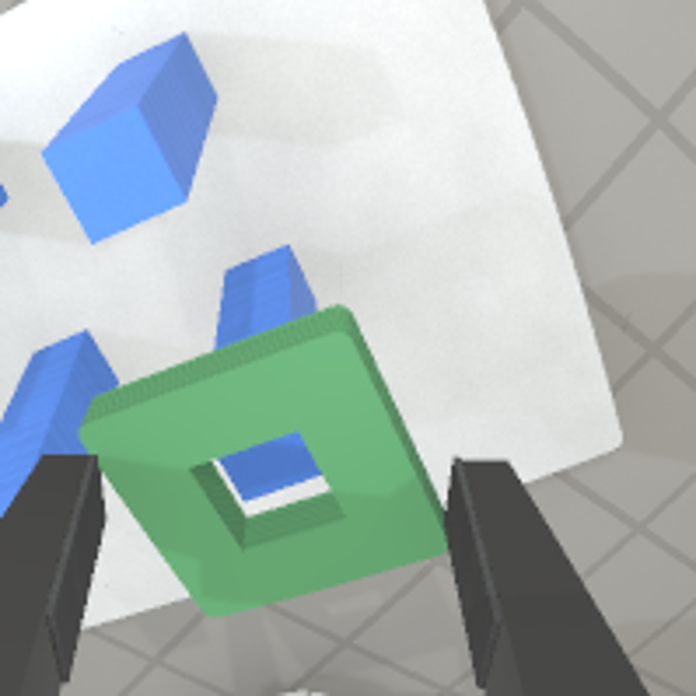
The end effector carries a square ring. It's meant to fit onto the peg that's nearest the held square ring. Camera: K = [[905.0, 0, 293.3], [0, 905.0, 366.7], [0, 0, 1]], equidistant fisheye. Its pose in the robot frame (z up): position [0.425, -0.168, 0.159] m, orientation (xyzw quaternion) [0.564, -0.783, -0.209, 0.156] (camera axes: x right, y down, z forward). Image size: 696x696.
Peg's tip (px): [266, 453]
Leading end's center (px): [272, 461]
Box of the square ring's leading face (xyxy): [85, 299, 448, 586]
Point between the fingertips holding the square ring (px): [275, 489]
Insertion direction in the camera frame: [-0.01, -0.50, 0.86]
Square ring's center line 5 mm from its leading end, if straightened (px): [272, 484]
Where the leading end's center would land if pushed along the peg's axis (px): [272, 450]
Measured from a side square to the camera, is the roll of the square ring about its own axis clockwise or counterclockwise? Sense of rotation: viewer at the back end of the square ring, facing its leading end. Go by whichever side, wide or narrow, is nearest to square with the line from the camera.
Counterclockwise
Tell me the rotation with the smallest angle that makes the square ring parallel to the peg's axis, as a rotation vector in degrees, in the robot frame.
[4, 0, 0]
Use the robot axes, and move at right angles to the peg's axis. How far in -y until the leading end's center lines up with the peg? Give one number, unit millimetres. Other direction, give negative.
-1
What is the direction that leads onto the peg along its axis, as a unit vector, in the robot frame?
[0.00, 0.00, -1.00]
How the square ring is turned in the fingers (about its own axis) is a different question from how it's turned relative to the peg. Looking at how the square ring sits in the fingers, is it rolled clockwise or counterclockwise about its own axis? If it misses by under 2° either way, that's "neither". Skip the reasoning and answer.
Counterclockwise
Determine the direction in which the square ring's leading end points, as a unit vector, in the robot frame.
[0.00, -0.07, -1.00]
